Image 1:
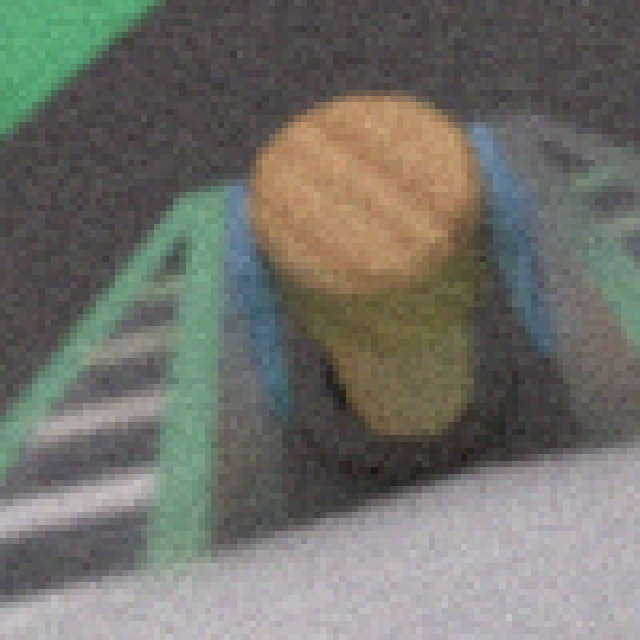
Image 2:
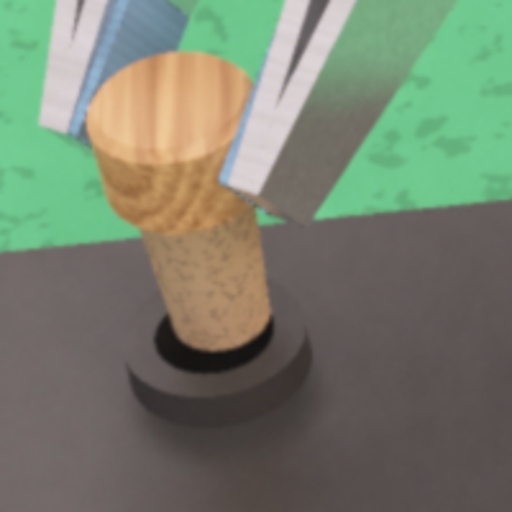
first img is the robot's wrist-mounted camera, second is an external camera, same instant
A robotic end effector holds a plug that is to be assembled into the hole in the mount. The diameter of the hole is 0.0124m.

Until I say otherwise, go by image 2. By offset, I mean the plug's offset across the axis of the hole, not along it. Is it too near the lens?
No
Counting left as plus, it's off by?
-1.1 mm
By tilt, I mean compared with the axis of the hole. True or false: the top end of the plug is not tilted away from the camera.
True
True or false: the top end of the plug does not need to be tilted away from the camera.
False
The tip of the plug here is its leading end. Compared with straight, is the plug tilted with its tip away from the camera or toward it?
It's tilted with its tip away from the camera.
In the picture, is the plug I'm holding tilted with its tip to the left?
No
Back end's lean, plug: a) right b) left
b
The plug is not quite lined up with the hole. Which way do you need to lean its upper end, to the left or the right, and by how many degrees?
To the right, 2°
